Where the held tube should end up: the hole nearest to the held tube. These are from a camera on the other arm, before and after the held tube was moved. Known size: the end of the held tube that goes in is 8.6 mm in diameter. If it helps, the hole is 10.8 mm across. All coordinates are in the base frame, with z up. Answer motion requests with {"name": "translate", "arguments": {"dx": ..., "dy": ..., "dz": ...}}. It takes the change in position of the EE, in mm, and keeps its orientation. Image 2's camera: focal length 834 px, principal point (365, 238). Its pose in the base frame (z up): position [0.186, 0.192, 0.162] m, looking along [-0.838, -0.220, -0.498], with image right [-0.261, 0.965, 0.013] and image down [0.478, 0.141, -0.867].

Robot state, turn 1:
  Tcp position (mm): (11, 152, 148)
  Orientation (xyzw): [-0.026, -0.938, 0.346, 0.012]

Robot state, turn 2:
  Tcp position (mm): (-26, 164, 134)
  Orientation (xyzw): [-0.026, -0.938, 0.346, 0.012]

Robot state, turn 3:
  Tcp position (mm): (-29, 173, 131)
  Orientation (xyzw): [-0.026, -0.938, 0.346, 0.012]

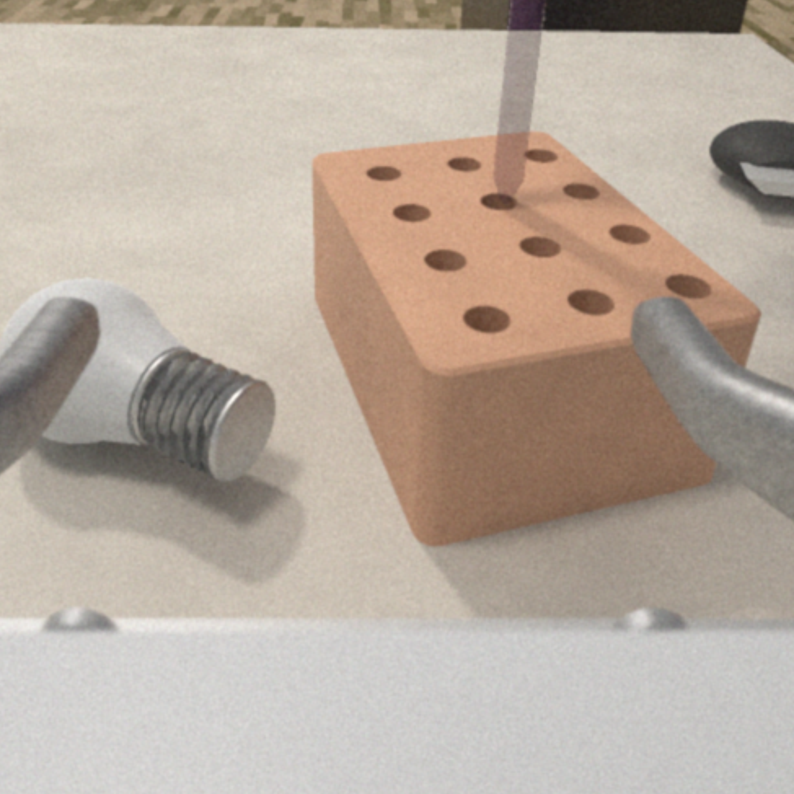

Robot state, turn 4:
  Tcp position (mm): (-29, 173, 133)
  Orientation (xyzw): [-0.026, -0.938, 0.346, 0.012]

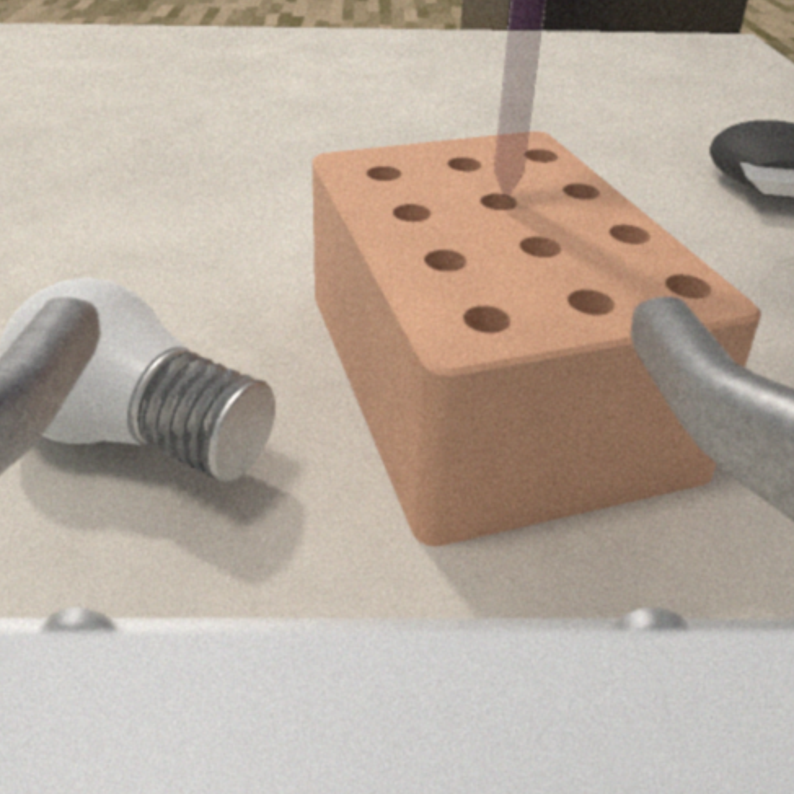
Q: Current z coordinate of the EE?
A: 133
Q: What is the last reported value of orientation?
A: [-0.026, -0.938, 0.346, 0.012]
